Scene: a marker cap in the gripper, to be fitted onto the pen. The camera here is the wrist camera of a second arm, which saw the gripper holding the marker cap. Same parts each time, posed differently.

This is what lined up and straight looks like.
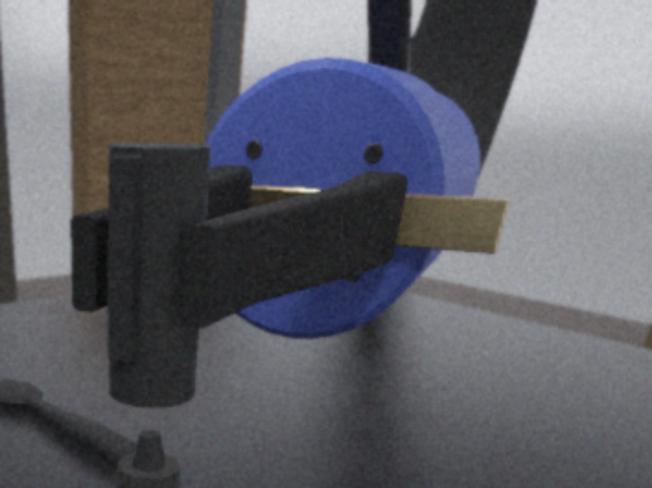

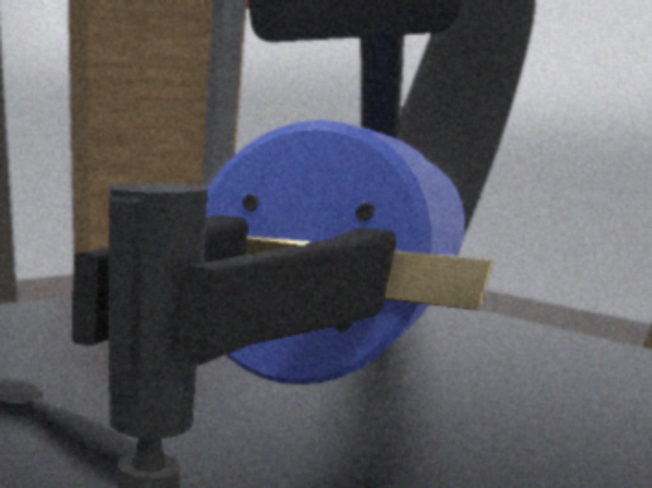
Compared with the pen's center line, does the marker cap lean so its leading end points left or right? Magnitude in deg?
0.0°

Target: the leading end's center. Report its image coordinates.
x=150, y=423

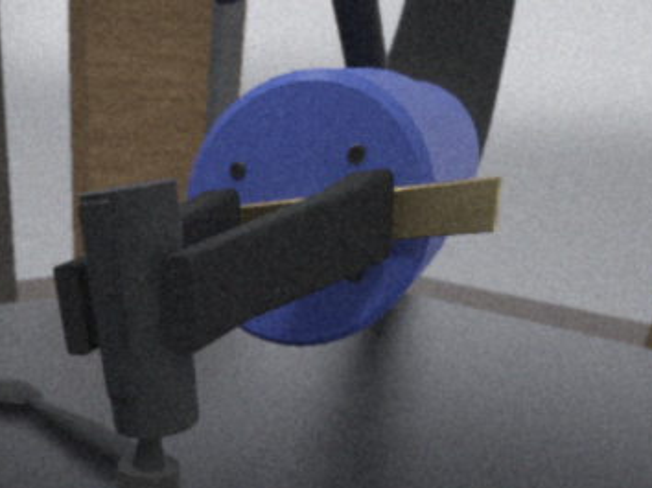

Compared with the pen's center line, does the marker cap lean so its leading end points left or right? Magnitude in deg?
right, 9.0°

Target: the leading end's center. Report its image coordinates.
x=156, y=423
